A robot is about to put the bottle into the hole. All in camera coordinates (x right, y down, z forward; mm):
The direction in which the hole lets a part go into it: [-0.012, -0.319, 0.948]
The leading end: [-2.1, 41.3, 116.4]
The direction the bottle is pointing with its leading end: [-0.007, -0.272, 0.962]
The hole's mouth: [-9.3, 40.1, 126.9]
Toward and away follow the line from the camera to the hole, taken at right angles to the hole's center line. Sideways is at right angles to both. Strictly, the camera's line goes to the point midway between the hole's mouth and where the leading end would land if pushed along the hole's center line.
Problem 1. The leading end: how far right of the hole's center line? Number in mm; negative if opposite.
6.9
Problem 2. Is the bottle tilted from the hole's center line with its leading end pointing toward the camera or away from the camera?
Away
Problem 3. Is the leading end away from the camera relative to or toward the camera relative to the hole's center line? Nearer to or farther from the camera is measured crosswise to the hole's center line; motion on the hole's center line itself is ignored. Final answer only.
Toward
